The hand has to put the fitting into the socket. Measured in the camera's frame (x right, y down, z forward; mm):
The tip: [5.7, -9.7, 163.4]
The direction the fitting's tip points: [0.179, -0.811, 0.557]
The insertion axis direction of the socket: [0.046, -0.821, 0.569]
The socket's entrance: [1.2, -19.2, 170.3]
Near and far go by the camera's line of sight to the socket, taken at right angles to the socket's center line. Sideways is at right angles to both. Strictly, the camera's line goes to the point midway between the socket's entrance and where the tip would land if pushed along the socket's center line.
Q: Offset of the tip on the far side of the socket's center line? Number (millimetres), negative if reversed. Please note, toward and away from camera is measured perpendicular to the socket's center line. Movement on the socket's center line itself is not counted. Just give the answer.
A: -0.4
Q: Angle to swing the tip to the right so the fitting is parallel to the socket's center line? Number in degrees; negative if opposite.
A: -8
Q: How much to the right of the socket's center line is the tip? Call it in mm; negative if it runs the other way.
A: 5.0
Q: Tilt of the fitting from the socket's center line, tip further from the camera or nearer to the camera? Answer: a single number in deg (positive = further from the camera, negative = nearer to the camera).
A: 0
